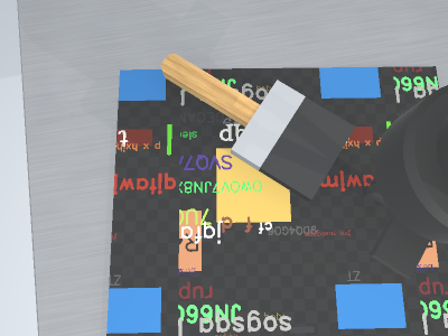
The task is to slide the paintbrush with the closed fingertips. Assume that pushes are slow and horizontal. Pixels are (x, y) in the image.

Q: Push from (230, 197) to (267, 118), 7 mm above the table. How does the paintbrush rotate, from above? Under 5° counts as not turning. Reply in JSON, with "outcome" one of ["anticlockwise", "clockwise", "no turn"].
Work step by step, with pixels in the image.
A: In the image, it goes mostly up.
The center of mass is at (266, 124).
The push's line passes through the center of mass.
Pushing up, through the center of mass, slides it with almost no turn.
Answer: {"outcome": "no turn"}
